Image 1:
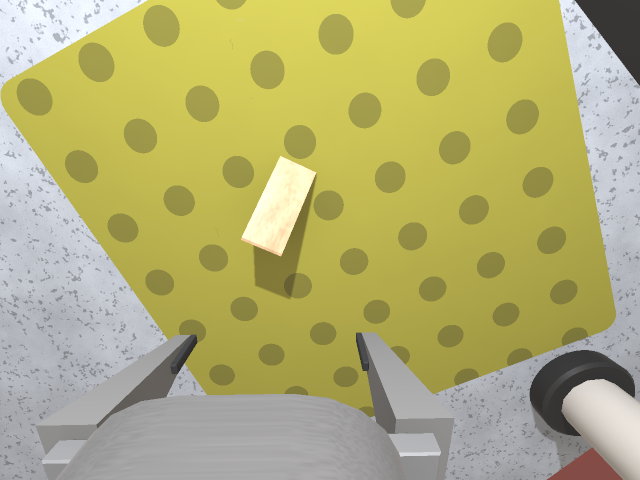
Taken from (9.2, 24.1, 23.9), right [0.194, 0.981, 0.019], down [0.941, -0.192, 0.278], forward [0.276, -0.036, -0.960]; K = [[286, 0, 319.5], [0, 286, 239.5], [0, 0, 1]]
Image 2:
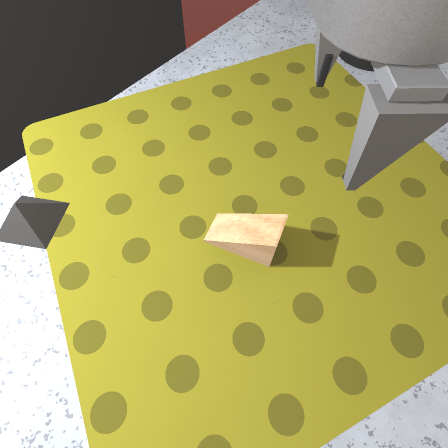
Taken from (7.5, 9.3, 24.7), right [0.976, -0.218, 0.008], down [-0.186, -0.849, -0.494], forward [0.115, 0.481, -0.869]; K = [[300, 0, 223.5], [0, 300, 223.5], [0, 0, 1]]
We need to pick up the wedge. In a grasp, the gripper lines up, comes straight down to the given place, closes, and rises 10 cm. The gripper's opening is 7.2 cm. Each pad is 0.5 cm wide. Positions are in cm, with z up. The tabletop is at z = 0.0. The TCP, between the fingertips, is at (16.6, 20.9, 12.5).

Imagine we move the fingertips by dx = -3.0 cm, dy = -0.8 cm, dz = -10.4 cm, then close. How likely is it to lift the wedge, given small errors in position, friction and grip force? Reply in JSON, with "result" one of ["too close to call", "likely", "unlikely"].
{"result": "likely"}

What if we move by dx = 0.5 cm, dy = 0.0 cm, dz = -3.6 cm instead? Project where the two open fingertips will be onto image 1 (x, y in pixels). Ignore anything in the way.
(223, 308) and (347, 306)
